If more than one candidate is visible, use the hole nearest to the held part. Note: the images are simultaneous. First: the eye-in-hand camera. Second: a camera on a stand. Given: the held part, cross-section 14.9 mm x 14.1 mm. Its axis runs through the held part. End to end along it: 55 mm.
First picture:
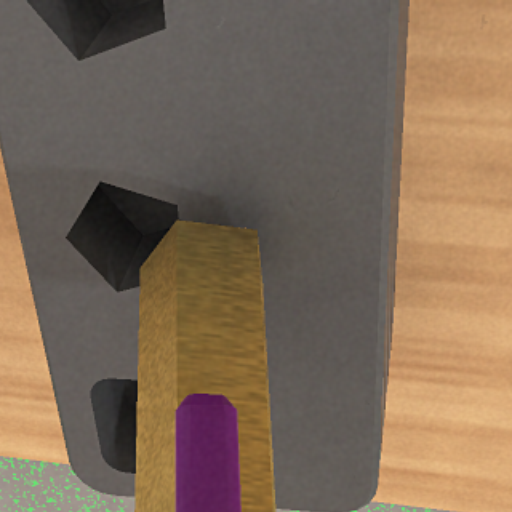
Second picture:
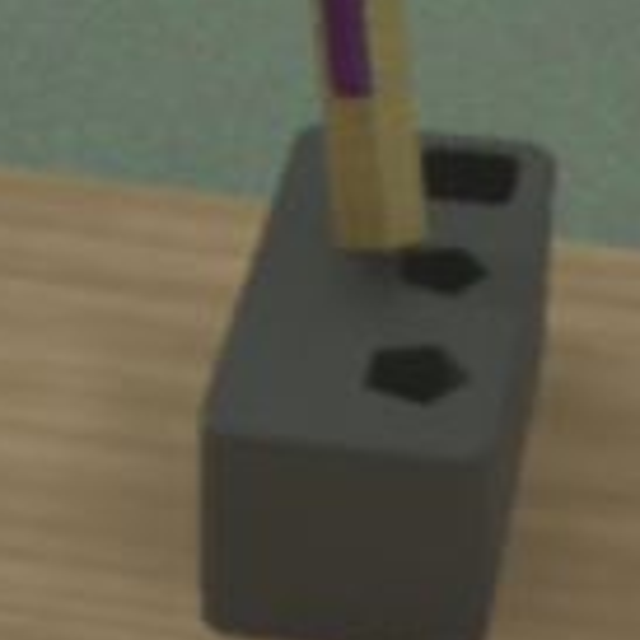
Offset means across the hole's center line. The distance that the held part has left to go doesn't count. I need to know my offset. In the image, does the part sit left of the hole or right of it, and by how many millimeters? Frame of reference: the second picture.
Left of it, 10.1 mm
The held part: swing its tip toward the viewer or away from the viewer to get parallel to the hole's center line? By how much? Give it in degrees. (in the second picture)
away, 19°
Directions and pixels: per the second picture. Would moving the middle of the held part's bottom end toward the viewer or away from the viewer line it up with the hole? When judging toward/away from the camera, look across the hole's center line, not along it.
toward
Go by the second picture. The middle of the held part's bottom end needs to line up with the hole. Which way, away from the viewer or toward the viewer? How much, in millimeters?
toward, 1.4 mm
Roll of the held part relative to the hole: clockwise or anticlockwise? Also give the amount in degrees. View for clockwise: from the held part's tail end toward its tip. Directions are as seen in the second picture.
anticlockwise, 1°
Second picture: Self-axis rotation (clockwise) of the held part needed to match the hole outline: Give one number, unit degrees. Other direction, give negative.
+1
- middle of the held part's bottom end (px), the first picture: [205, 257]
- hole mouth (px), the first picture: [128, 239]
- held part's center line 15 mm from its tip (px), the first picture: [208, 361]
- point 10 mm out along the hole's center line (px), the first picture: [107, 284]
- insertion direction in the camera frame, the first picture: [0.21, -0.65, 0.73]
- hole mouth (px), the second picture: [441, 269]
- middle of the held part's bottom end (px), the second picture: [379, 245]
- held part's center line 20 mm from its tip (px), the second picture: [367, 124]
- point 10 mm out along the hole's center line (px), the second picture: [444, 216]
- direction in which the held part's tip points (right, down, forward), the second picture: [0.11, 0.97, 0.22]
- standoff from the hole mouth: 3.3 mm
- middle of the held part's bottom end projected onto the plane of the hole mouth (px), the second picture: [379, 262]
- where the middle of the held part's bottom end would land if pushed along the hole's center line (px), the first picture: [211, 242]
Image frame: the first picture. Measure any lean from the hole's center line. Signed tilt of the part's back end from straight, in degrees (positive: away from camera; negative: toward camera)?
+13°
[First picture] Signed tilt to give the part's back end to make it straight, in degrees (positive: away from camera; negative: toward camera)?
-13°
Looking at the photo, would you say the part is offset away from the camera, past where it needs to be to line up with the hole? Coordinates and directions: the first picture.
No
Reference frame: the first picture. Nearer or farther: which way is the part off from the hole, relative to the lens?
Nearer
